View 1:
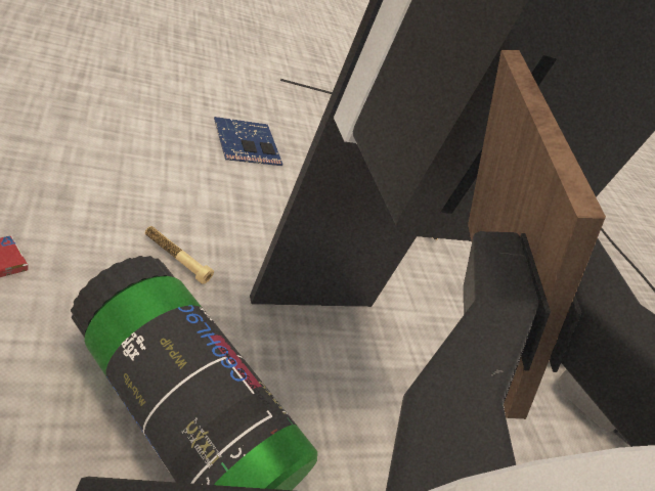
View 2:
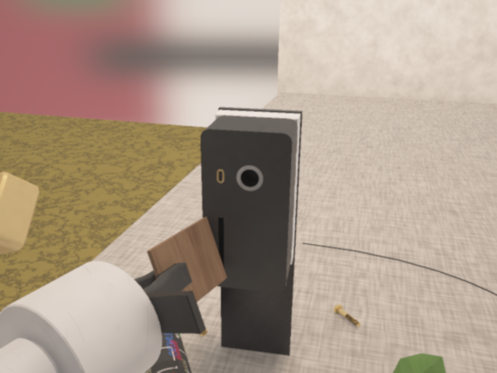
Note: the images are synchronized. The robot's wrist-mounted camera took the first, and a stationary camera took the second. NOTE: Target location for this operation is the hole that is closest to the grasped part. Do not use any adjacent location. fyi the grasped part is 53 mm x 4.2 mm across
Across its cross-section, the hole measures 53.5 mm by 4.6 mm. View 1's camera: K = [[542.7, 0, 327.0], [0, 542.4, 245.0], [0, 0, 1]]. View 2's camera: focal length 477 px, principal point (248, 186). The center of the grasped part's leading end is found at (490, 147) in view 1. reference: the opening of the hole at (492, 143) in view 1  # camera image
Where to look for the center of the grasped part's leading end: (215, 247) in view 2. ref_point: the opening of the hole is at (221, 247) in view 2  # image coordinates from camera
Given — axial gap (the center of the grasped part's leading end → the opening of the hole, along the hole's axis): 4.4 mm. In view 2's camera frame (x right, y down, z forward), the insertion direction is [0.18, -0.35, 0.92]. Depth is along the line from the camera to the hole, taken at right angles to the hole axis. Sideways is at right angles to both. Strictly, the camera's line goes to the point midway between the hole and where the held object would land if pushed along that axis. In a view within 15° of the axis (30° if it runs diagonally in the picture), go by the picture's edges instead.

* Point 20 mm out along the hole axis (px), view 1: (527, 190)
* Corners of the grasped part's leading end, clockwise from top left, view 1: (501, 49), (518, 49), (481, 224), (467, 224)
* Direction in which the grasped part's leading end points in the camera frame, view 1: [0.08, -0.64, 0.76]
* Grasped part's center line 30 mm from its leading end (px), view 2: (192, 263)
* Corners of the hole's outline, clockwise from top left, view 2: (218, 217), (223, 217), (224, 275), (218, 275)
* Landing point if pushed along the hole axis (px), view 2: (216, 245)
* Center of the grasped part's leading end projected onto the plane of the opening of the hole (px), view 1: (483, 137)
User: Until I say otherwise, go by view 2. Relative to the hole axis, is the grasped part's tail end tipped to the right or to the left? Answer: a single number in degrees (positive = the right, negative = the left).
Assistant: -19
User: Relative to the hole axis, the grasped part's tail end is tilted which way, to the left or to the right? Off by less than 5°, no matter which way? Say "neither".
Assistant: Left
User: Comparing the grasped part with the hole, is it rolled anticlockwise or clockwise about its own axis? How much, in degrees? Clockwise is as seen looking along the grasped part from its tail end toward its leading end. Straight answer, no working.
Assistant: Anticlockwise, 21°
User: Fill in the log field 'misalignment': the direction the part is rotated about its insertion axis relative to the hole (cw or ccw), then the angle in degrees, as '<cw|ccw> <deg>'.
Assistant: ccw 21
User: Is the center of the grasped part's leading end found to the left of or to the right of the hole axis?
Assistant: Left
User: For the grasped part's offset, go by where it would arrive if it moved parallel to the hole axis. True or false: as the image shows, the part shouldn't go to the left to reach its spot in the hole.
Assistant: True
